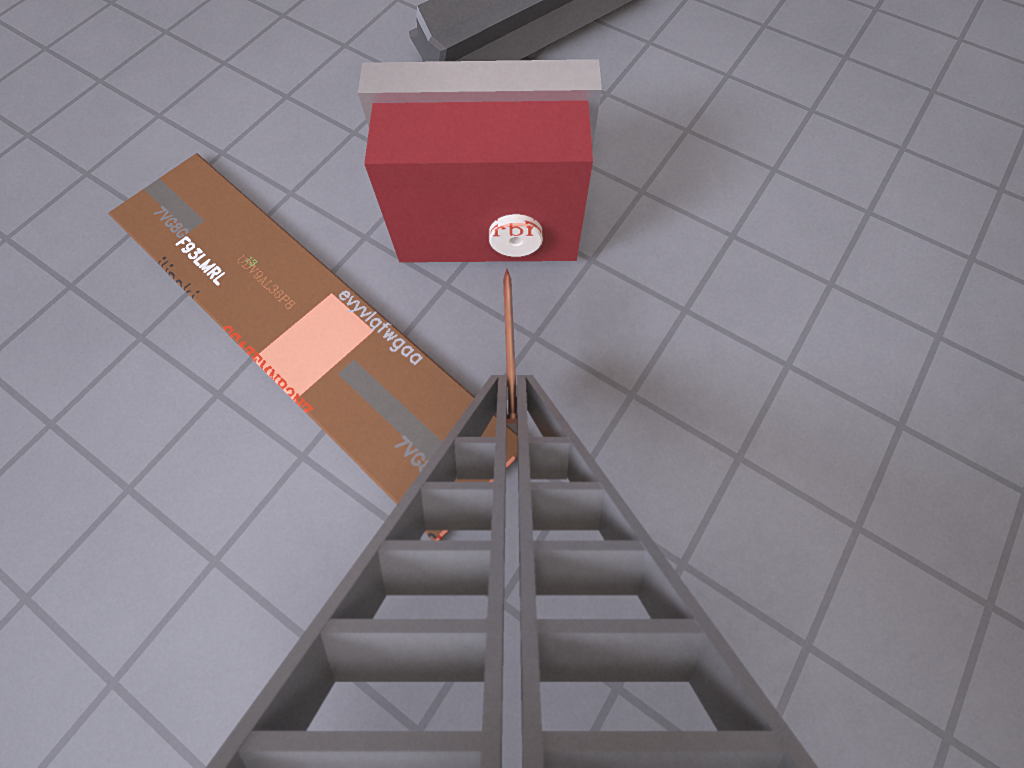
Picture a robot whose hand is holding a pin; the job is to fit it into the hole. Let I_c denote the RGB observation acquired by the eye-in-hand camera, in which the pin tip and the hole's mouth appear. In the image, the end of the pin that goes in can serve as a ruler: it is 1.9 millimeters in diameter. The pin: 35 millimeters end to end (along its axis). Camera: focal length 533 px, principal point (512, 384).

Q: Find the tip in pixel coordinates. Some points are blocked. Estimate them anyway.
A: (506, 268)

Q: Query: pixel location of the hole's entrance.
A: (515, 241)

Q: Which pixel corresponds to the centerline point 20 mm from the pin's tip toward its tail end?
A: (510, 351)

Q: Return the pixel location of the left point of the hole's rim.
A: (509, 241)

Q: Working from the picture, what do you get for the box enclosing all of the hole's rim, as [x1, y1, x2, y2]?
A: [510, 237, 521, 245]

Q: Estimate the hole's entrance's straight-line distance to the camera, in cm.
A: 13.4 cm

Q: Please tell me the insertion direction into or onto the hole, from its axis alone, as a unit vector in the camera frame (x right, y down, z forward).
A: [0.00, -0.93, 0.38]

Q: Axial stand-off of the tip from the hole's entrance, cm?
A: 1.20 cm

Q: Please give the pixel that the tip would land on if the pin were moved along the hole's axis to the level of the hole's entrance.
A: (507, 225)

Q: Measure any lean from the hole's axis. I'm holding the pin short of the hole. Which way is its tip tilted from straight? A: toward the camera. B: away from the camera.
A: A

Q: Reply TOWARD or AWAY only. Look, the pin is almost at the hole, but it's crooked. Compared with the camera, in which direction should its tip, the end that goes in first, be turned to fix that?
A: AWAY

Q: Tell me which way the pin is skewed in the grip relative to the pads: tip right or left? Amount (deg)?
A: 2.3° left

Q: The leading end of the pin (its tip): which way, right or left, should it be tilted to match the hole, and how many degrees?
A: Right, 2.3°

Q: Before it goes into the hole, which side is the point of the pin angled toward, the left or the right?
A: It's angled toward the left.

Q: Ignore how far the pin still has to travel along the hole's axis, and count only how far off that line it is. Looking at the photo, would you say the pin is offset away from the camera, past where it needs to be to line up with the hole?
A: No

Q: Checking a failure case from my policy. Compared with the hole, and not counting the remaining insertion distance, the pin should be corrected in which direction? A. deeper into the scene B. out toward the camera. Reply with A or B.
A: A
